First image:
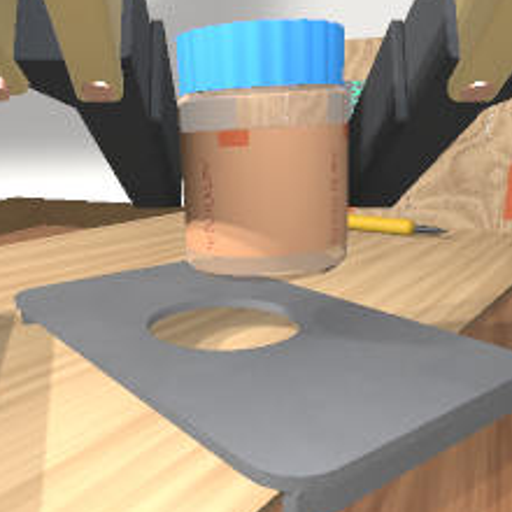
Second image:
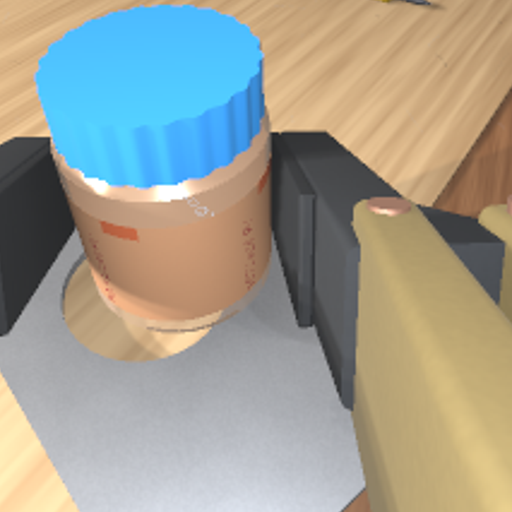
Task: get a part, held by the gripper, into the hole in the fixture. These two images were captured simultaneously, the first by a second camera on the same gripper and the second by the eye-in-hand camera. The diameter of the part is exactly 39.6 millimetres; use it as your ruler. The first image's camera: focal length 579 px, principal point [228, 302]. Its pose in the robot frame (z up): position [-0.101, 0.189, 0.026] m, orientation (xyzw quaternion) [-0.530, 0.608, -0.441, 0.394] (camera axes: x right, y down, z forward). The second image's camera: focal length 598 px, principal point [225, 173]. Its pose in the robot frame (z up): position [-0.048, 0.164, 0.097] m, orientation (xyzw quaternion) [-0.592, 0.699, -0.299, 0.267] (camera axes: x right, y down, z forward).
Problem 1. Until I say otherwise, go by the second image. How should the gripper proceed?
Tilt the part's top 2 deg to the right, pivoting on its lower end. Move the part 9.9 mm to the left and 8.3 mm away from the viewer. Then push it straight in.
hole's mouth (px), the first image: [224, 320]
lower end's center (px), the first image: [267, 263]
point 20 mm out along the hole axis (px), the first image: [223, 248]
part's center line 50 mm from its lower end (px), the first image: [259, 48]
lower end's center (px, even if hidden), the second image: [183, 261]
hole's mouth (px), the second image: [145, 286]
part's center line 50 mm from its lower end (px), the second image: [152, 73]
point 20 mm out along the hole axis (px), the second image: [135, 233]
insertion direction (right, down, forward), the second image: [0.02, 0.73, 0.68]
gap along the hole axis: 17.6 mm
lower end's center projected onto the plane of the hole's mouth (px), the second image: [188, 306]
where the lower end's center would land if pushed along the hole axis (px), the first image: [266, 328]
